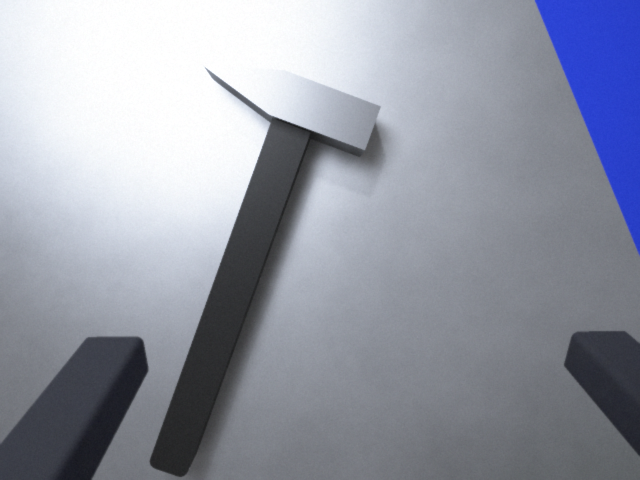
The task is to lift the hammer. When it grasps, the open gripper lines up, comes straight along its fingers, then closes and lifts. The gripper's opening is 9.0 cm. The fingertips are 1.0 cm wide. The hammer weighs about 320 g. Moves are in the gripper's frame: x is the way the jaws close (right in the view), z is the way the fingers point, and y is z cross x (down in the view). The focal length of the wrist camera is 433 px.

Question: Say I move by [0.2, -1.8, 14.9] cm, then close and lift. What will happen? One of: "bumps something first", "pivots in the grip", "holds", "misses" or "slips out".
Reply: holds

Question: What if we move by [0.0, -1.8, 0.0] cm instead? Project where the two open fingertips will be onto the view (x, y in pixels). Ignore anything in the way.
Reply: [135, 277] and [582, 273]

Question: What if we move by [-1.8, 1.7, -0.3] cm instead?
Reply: [74, 425] and [477, 419]

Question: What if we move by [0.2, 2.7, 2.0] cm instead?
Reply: [192, 385] and [510, 380]

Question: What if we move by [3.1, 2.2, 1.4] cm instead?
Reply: [296, 384] and [630, 379]

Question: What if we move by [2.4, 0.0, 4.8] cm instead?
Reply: [277, 257] and [557, 254]

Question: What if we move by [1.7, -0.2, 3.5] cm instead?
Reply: [249, 269] and [556, 266]

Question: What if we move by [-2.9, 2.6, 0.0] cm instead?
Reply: [41, 441] and [421, 435]
